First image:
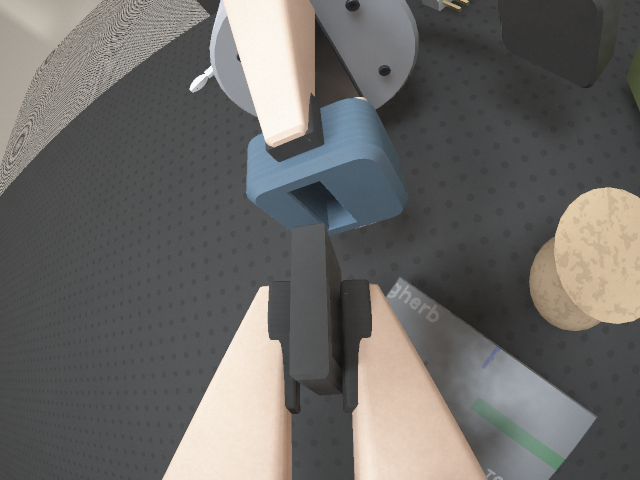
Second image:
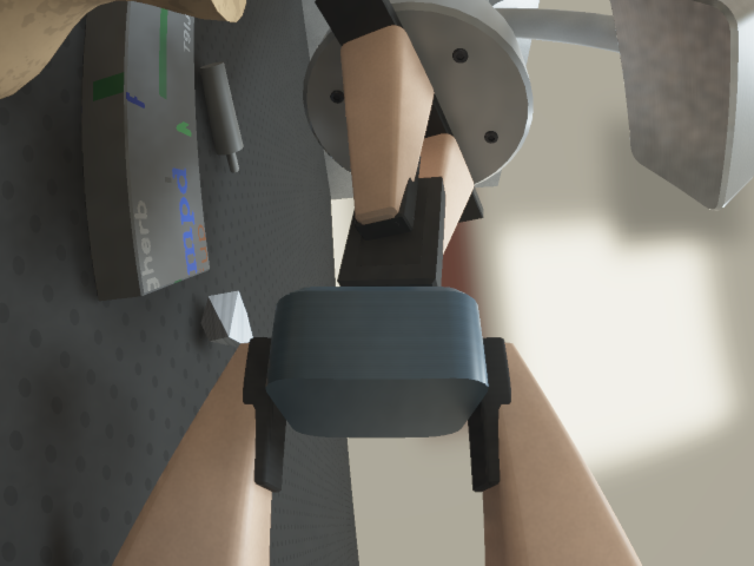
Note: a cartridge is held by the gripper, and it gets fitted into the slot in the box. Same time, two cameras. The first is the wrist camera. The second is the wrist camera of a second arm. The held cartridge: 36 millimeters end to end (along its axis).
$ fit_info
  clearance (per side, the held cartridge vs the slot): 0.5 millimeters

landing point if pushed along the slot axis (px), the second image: (388, 340)
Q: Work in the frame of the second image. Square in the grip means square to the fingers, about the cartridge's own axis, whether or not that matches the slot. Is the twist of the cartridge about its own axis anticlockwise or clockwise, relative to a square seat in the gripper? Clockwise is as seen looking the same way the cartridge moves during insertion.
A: anticlockwise
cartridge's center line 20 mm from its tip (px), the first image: (320, 321)
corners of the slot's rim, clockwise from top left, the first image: (289, 193), (319, 182), (355, 221), (329, 229)
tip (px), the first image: (318, 248)
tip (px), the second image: (388, 292)
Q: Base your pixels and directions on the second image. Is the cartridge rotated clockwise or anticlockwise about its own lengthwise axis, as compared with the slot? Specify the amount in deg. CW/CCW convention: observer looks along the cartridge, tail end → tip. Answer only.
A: 14 degrees clockwise
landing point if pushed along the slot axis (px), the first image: (315, 206)
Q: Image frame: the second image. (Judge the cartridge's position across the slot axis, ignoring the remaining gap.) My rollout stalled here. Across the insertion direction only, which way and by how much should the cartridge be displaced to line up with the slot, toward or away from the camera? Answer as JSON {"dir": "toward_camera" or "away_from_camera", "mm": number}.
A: {"dir": "toward_camera", "mm": 1.9}
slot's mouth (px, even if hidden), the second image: (377, 336)
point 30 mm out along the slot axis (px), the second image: (377, 230)
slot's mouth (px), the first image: (325, 208)
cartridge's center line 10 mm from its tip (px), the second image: (393, 258)
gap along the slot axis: 12.6 mm
